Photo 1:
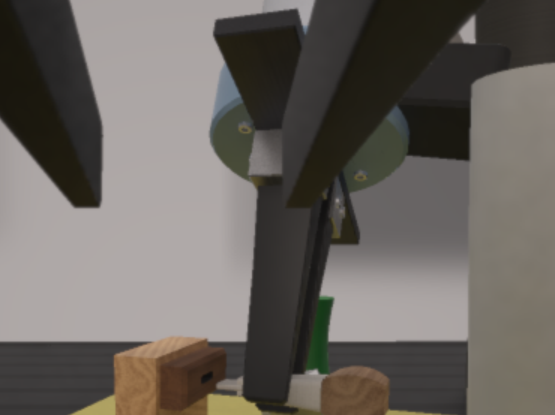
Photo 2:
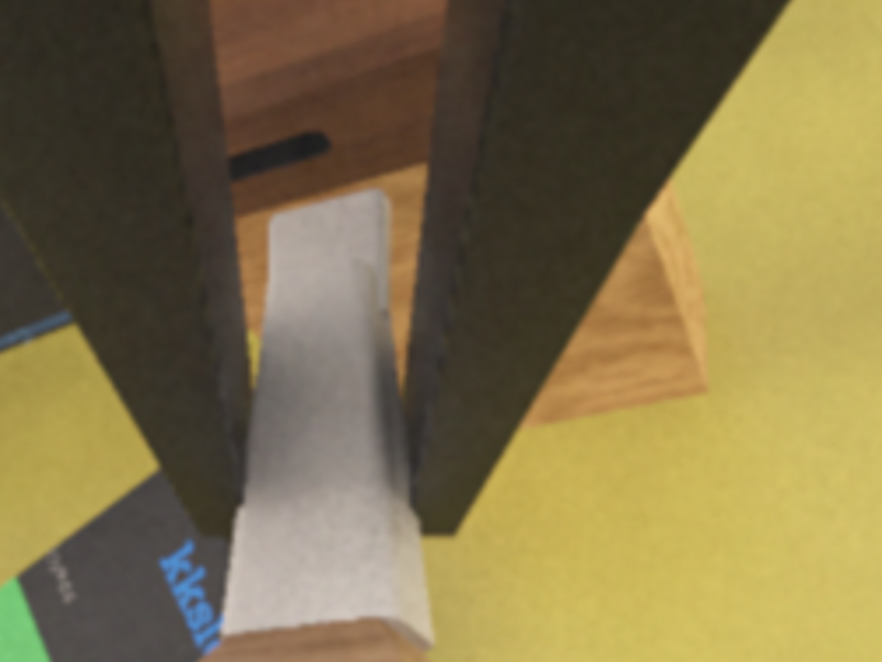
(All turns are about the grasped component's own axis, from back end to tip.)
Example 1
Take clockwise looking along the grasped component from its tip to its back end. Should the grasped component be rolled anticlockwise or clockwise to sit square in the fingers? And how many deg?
anticlockwise, 23°
